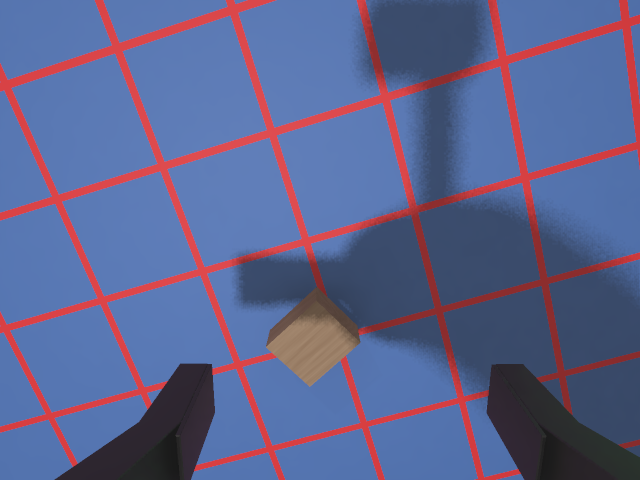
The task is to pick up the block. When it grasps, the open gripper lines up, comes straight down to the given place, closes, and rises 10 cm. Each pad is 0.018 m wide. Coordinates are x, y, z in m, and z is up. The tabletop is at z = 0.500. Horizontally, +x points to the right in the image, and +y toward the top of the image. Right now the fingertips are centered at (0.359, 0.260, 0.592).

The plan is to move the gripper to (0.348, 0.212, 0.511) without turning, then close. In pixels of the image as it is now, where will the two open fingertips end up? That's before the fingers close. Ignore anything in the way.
(232, 382) and (403, 382)

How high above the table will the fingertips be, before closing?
0.011 m

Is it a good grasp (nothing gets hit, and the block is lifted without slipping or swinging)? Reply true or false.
false

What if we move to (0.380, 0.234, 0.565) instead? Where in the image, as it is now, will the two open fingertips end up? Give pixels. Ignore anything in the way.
(285, 408) and (510, 409)

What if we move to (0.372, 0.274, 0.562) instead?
(262, 309) and (497, 309)

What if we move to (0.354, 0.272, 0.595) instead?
(191, 357) and (478, 357)

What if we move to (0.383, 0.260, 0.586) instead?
(288, 377) and (552, 378)
